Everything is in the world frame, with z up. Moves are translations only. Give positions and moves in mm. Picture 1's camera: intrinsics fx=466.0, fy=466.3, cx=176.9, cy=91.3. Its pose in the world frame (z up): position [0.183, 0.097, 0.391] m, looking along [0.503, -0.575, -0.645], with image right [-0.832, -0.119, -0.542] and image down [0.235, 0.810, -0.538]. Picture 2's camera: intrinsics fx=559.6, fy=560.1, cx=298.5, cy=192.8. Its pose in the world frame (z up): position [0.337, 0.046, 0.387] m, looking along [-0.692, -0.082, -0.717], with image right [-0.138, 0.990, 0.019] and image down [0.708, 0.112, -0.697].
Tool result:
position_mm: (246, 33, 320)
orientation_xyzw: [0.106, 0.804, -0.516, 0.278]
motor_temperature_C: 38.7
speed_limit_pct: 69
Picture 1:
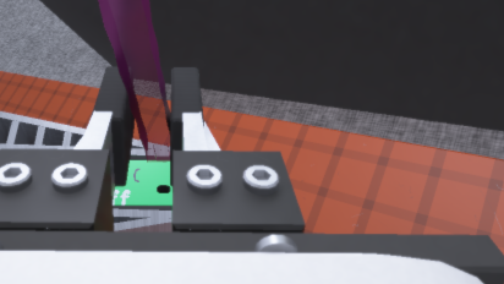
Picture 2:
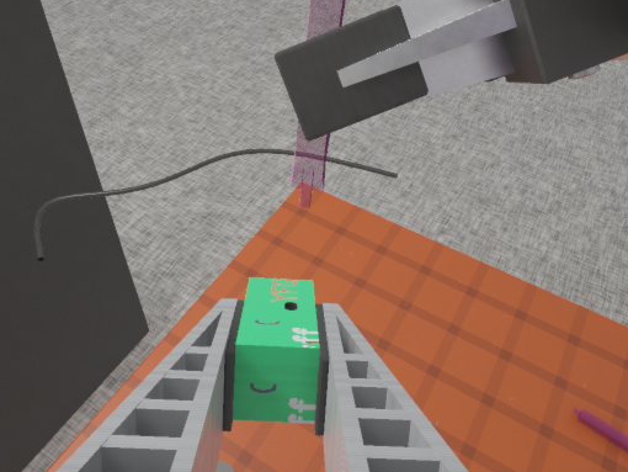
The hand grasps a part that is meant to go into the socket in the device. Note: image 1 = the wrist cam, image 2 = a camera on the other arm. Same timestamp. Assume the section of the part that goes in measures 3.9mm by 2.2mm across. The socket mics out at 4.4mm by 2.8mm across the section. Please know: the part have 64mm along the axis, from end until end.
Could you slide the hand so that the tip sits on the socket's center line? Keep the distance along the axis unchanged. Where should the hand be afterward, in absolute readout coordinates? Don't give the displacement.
(246, 31, 320)
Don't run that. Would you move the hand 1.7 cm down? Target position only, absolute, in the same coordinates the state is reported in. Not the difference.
(246, 33, 303)
